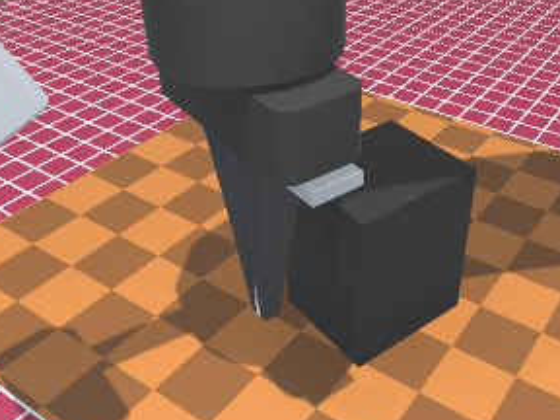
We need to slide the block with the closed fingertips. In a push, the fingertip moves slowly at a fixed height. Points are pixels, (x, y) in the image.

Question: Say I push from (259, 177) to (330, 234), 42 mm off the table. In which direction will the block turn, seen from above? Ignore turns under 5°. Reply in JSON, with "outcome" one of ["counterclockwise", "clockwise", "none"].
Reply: {"outcome": "counterclockwise"}
